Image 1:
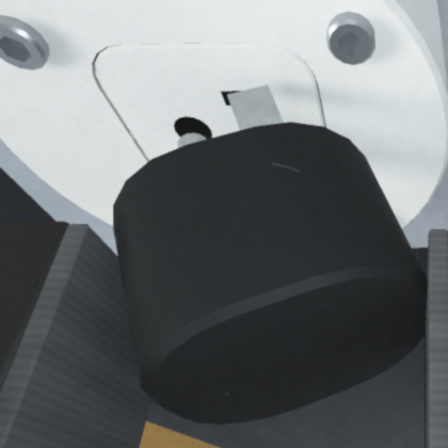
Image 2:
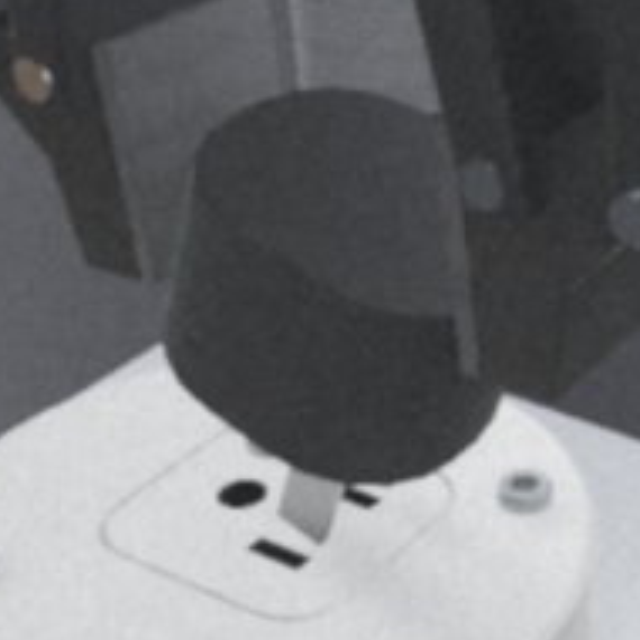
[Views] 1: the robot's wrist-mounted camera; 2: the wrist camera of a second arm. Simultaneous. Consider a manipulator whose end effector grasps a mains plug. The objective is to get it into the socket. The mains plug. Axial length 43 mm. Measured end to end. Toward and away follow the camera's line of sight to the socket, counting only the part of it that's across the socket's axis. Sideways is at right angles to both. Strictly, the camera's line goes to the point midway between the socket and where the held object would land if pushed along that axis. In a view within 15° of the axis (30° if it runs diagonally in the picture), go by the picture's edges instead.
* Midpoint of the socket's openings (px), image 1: (228, 130)
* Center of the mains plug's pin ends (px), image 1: (229, 133)
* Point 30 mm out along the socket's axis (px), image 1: (202, 278)
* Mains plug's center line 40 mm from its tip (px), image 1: (299, 337)
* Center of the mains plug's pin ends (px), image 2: (303, 475)
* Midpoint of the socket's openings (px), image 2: (281, 509)
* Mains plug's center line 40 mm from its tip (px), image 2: (376, 220)
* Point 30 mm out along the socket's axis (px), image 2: (252, 289)
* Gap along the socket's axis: 3.8 mm
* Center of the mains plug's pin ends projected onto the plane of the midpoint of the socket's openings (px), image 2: (306, 501)
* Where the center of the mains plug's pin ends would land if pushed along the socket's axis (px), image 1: (231, 117)

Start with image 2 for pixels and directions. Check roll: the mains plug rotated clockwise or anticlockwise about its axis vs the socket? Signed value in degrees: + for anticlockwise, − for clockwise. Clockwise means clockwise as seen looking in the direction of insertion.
0

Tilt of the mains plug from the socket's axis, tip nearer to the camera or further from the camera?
Further

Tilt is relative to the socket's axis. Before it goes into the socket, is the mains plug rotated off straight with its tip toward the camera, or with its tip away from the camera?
It's rotated with its tip away from the camera.

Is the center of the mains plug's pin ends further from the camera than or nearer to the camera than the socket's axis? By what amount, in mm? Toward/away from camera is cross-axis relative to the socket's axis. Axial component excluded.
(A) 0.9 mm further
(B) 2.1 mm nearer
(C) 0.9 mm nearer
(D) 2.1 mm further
A

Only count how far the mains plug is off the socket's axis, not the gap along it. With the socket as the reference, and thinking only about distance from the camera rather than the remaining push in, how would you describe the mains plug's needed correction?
Closer to the camera

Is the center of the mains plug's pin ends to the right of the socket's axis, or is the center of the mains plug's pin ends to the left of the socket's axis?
Right

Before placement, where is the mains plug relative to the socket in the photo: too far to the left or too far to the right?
It's too far to the right.

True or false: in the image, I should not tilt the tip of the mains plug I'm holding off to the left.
True

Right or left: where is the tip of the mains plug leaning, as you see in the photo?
left
